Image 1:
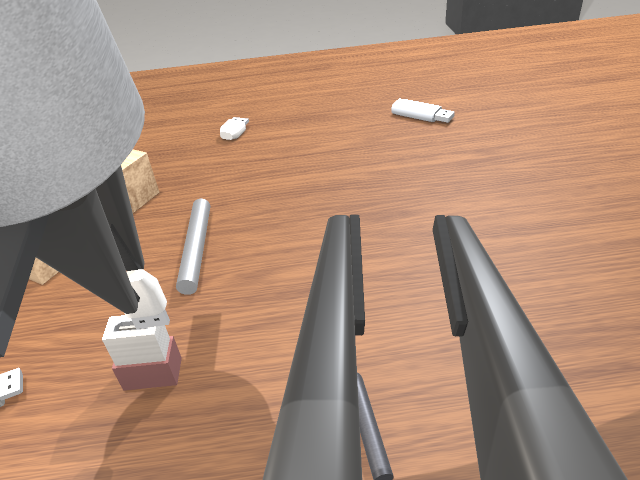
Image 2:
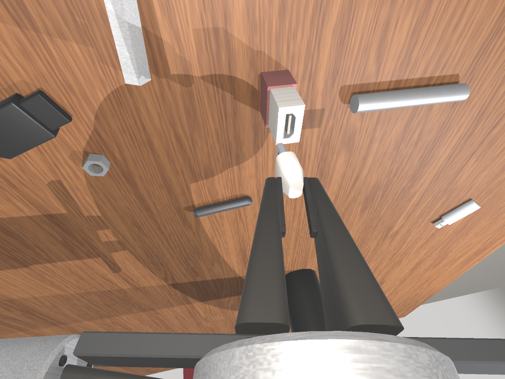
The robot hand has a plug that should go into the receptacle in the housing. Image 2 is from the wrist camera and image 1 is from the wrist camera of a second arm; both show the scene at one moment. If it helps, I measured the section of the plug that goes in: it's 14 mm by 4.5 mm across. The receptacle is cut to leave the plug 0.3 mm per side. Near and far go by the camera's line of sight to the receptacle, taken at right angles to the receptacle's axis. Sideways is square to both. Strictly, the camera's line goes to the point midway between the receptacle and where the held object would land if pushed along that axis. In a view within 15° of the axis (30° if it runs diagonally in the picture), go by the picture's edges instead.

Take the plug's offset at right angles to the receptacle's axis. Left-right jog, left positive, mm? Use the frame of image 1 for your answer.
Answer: 9 mm

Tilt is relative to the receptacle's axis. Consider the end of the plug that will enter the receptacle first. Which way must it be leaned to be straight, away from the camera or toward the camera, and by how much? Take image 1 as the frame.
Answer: Away from the camera, 1.8°

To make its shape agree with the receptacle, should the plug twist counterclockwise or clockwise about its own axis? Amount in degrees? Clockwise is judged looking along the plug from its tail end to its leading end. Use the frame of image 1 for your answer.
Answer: 0.0 deg

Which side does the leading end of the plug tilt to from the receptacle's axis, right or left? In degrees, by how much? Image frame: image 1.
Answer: Right, 2.5 deg

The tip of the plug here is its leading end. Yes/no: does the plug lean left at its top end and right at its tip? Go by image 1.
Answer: yes

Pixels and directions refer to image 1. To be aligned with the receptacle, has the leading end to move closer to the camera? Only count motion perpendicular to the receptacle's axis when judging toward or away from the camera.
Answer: No

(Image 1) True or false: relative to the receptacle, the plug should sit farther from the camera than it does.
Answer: True
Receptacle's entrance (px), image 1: (131, 325)
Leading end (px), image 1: (153, 323)
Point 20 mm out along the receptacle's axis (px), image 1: (116, 293)
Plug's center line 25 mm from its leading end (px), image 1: (133, 280)
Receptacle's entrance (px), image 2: (289, 126)
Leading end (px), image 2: (280, 153)
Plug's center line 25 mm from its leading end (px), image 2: (294, 186)
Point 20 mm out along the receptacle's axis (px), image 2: (301, 151)
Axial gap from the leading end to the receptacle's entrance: 0.6 cm
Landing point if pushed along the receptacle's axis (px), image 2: (277, 146)
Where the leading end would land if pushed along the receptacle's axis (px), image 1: (157, 332)

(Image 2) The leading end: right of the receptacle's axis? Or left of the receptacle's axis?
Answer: Left

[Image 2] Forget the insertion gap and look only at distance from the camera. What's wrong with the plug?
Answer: Too far from the camera.
